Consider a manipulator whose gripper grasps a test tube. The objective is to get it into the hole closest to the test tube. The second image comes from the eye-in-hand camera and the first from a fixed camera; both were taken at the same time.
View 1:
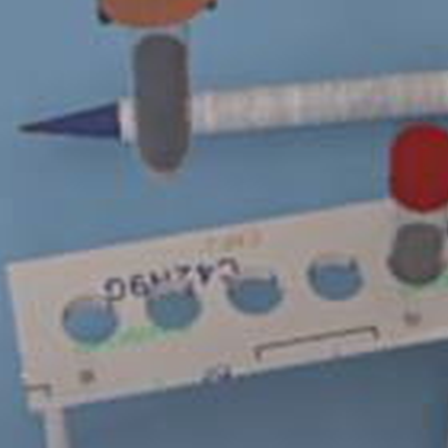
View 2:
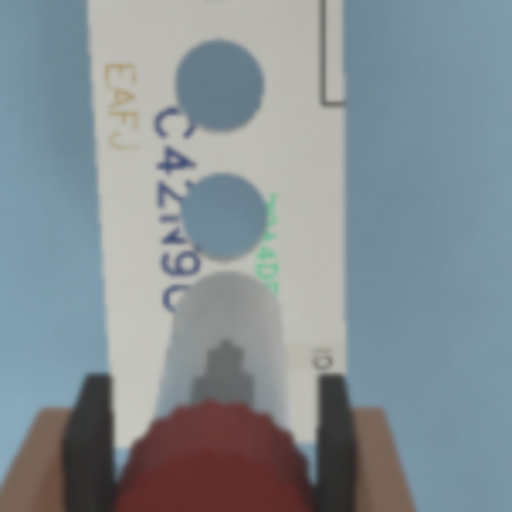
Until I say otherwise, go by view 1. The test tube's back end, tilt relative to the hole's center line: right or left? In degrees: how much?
0°
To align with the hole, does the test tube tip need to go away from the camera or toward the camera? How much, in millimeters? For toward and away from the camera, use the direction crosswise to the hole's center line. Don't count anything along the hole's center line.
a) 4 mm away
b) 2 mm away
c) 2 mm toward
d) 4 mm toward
b
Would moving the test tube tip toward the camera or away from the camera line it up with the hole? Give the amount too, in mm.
Away, 2 mm
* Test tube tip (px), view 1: (165, 178)
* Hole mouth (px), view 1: (173, 304)
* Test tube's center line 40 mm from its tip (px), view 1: (159, 66)
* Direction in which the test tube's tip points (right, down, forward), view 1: [-0.01, 0.64, 0.77]
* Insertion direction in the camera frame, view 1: [-0.01, 0.64, 0.77]
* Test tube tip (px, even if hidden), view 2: (230, 302)
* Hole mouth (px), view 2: (223, 218)
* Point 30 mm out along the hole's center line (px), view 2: (218, 257)
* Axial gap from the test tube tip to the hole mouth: 54 mm
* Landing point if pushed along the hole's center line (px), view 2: (235, 222)
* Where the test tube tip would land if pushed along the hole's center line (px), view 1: (171, 311)
